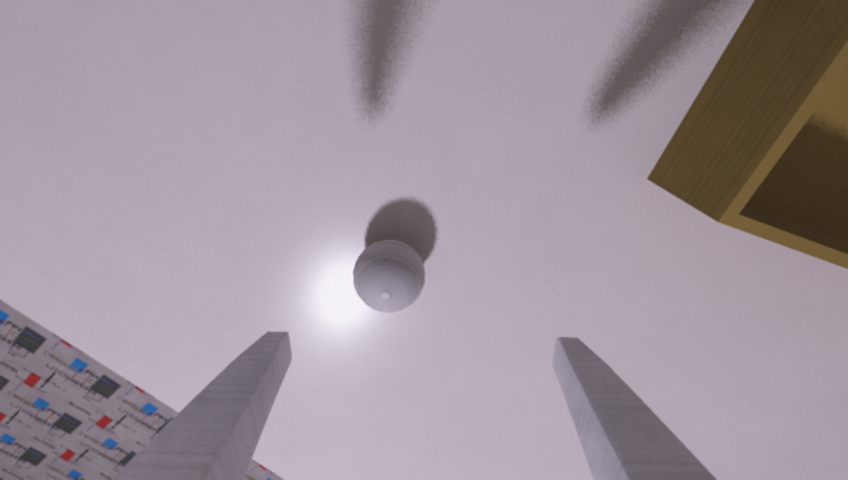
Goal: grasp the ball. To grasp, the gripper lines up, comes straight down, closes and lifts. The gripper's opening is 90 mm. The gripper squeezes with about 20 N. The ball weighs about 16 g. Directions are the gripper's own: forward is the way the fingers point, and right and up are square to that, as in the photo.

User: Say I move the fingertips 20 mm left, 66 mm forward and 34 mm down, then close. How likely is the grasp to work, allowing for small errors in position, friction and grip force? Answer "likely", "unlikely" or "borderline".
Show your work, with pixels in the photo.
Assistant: Open fingertips: (298, 311) and (470, 314)
Their height above the table: 24 mm
Way in: clear.
The fingers overlap it by 8 mm from their tips.
They meet a corner or a slope.
That's too steep for friction to hold.
Answer: unlikely
